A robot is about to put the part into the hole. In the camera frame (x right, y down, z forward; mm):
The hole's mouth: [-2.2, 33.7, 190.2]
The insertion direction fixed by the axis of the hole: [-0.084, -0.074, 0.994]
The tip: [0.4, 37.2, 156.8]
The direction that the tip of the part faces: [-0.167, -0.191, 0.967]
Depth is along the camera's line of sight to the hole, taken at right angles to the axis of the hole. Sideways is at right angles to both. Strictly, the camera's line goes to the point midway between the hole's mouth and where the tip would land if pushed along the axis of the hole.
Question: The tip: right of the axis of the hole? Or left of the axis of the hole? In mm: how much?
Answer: left, 0.5 mm

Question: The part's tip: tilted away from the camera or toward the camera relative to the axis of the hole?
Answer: toward

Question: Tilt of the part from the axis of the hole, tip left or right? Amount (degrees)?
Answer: left, 3 deg

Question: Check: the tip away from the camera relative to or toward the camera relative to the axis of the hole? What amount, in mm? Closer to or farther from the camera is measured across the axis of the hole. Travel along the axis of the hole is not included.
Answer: away, 0.9 mm
